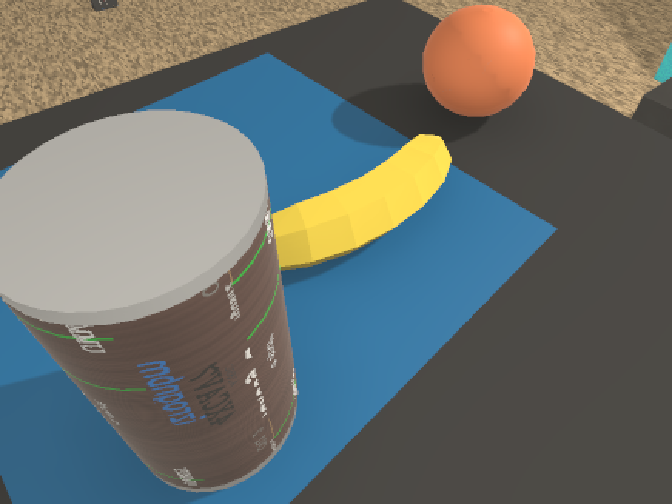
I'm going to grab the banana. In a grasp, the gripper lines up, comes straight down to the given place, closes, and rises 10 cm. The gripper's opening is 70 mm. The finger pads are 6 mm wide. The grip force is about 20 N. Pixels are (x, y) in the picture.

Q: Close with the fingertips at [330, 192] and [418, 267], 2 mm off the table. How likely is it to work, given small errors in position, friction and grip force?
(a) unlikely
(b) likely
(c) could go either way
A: b
